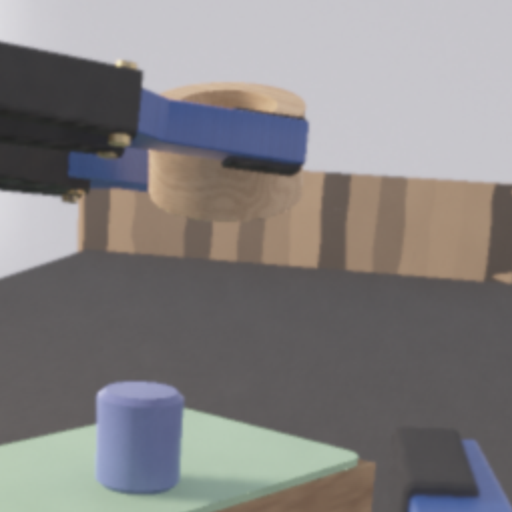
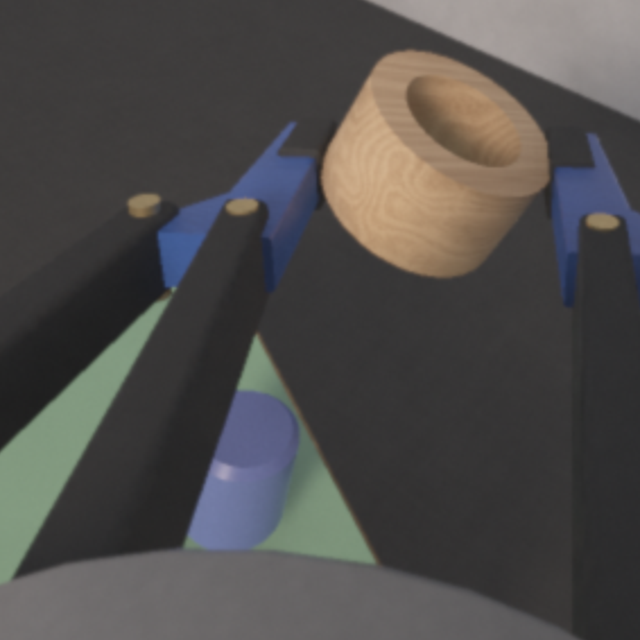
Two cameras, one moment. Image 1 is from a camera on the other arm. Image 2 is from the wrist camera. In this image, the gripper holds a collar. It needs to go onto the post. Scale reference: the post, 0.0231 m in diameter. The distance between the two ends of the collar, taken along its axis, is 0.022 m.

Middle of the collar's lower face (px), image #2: x=409, y=199
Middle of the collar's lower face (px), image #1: x=226, y=193
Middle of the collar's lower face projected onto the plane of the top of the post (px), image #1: x=213, y=409
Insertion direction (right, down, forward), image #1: [-0.05, 0.97, 0.25]
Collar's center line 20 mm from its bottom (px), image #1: x=226, y=112
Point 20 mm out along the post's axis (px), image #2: x=258, y=357
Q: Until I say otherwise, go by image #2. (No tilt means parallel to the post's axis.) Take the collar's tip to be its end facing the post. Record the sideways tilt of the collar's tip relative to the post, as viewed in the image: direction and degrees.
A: Left, 15°
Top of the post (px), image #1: x=141, y=390
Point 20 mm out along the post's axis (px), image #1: x=144, y=316
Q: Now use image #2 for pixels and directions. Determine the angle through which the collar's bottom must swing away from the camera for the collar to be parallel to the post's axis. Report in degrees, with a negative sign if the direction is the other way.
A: -8
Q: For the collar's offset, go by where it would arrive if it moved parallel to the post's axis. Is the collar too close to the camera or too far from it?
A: Too far
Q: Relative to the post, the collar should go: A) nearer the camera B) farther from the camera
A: A
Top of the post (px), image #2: x=245, y=427
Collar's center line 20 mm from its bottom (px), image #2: x=459, y=126
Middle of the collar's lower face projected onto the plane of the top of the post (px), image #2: x=357, y=396
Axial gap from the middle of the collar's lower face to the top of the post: 54.3 mm
